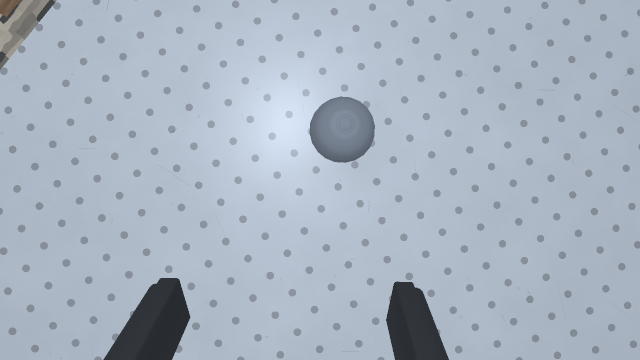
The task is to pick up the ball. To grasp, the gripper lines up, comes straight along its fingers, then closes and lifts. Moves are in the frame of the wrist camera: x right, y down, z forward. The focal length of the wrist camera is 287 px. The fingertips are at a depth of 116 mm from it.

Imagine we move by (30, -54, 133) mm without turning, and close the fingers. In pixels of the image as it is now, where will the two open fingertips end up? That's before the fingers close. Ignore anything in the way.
(292, 172) and (386, 174)

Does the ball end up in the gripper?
No.
